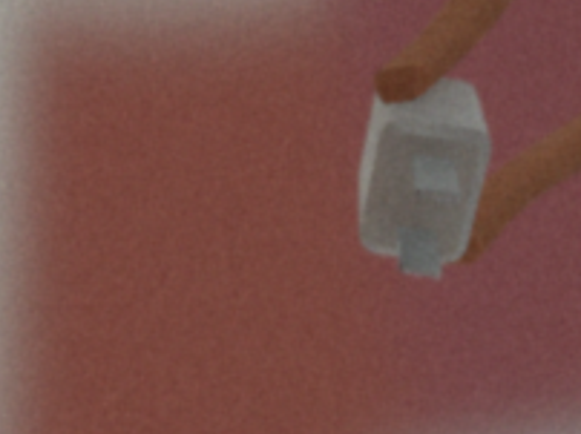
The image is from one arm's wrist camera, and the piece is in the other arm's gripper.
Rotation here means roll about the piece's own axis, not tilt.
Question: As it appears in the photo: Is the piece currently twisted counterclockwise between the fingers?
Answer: No
